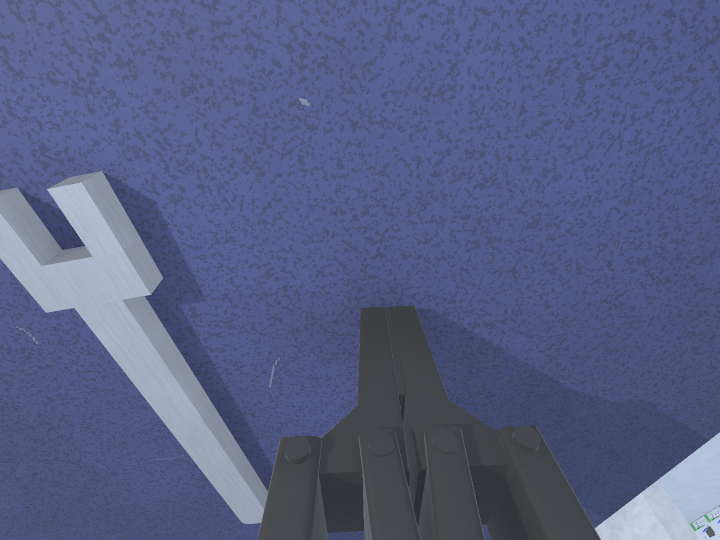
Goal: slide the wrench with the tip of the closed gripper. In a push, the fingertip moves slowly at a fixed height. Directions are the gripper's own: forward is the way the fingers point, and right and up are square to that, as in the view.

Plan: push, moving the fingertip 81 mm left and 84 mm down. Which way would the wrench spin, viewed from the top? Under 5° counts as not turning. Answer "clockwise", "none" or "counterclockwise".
clockwise

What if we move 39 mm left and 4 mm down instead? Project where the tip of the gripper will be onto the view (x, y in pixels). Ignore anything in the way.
[259, 351]

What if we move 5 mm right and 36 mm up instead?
[409, 230]
